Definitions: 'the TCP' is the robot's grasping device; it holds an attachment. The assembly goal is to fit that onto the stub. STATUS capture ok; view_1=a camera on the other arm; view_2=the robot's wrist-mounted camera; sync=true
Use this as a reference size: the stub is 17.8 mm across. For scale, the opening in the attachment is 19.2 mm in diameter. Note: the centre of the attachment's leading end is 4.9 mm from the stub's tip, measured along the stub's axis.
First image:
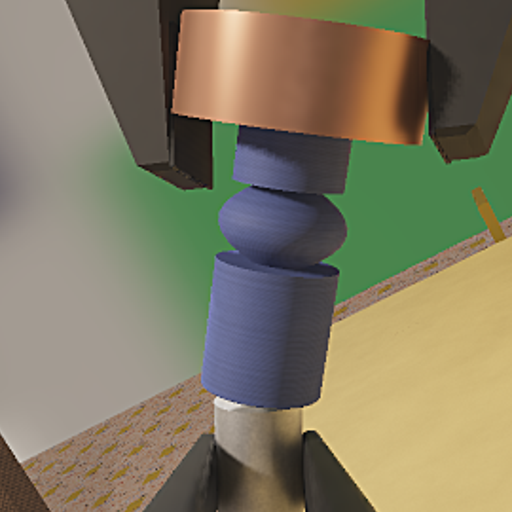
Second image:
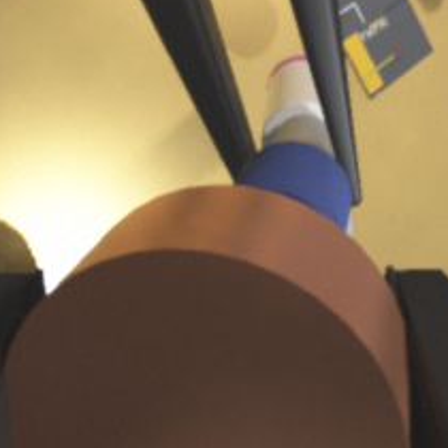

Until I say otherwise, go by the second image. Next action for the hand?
Swing the attachment's tail end 9 deg to the right, pivoting on its leading end. Shift the attachment 3 mm to the right and 9 mm away from the viewer. Then push it straight on.

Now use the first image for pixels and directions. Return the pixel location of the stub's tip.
(257, 399)

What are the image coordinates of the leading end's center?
(260, 388)

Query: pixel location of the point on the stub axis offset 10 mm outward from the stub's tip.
(256, 351)

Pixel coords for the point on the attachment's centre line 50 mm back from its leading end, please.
(297, 119)

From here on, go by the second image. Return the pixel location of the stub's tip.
(309, 225)

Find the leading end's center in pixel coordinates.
(293, 196)

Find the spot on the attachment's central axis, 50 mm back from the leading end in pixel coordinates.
(231, 354)

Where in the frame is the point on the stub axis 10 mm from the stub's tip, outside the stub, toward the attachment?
(310, 248)

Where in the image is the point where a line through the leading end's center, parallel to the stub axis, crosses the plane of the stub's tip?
(293, 186)

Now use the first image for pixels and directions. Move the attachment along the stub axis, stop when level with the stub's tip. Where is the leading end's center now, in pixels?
(261, 413)

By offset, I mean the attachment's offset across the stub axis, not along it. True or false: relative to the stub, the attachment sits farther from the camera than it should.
False

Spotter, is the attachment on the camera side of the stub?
Yes
